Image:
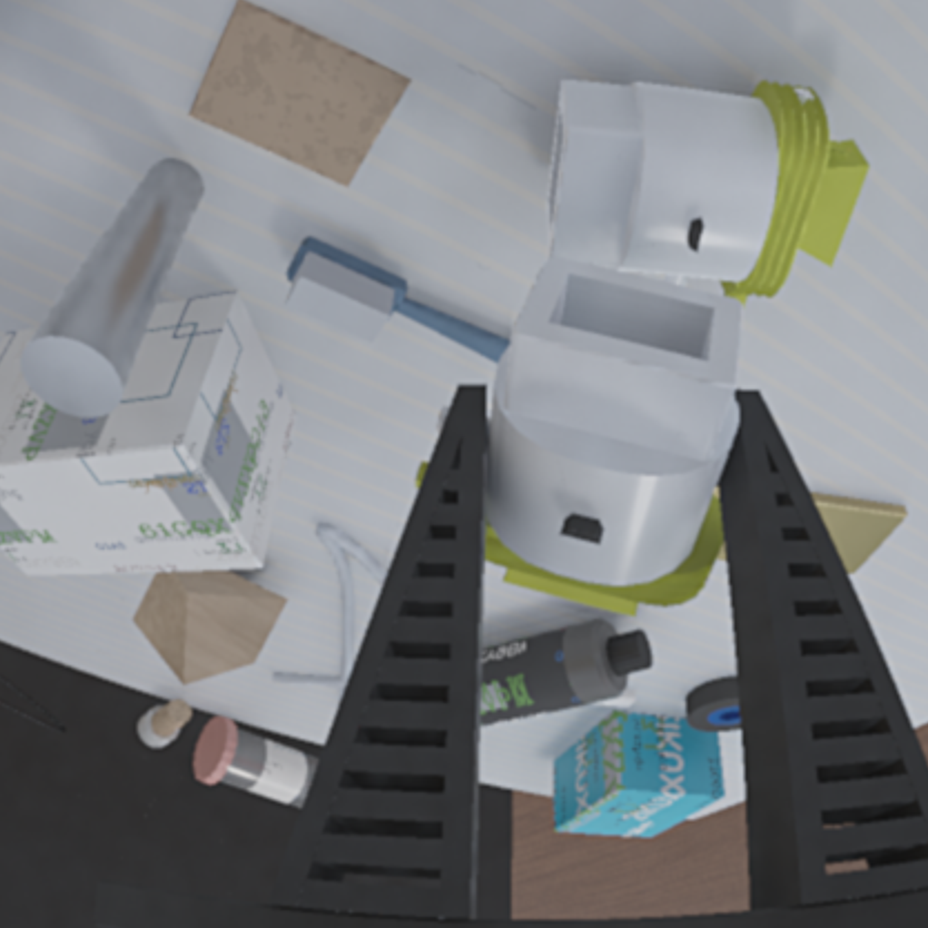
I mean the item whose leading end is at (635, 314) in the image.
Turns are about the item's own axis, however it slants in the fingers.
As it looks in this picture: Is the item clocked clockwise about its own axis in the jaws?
yes

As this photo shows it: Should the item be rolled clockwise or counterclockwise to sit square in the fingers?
counterclockwise
